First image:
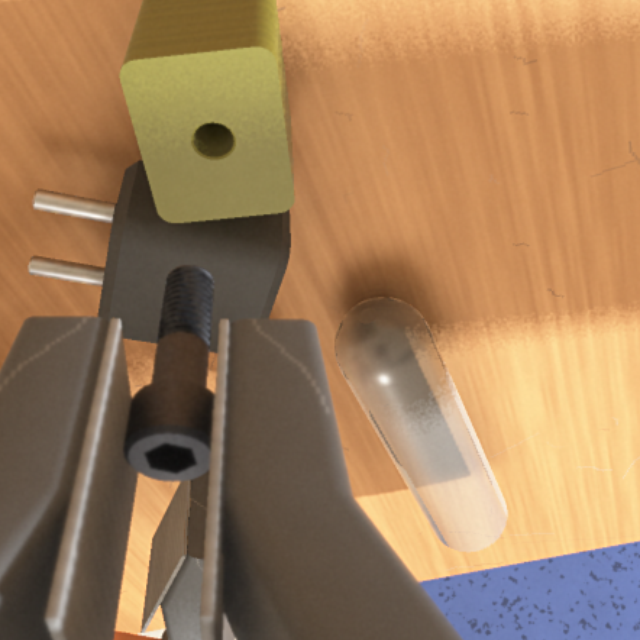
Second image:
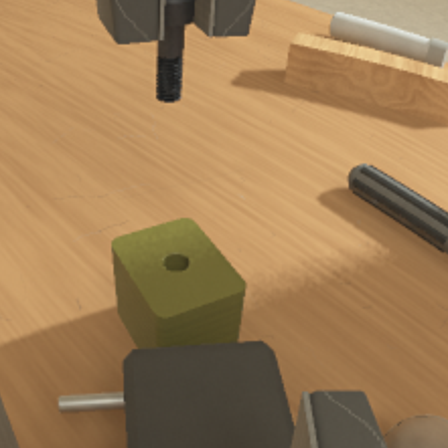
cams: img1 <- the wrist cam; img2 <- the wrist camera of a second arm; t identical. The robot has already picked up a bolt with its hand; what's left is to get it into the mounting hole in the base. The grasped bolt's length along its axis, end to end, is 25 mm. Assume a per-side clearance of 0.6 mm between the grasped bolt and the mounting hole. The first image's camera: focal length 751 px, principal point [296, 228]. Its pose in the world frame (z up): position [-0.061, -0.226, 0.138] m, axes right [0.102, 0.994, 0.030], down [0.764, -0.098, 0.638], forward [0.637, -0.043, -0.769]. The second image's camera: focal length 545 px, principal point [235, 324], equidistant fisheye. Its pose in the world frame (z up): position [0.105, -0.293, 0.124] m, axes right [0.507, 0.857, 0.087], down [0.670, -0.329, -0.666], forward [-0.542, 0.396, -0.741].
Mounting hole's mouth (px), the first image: [213, 141]
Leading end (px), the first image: [190, 281]
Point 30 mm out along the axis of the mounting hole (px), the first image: [201, 256]
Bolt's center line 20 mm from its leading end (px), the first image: [175, 418]
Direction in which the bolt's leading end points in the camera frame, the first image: [-0.03, -0.64, 0.77]
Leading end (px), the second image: [168, 97]
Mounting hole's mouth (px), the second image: [176, 261]
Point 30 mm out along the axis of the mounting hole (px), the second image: [178, 164]
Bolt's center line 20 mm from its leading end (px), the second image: [171, 15]
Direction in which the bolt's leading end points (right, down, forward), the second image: [-0.09, 0.66, 0.74]
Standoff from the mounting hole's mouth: 44 mm
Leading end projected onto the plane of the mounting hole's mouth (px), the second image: [166, 243]
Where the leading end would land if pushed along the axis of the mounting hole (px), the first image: [211, 99]
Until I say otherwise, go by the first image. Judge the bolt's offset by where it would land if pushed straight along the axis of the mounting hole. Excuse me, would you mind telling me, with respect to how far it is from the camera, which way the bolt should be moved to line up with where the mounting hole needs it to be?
Farther from the camera
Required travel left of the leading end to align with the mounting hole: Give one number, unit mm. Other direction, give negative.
-1
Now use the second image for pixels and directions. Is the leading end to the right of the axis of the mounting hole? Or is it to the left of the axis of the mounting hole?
Left
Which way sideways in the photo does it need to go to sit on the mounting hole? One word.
right
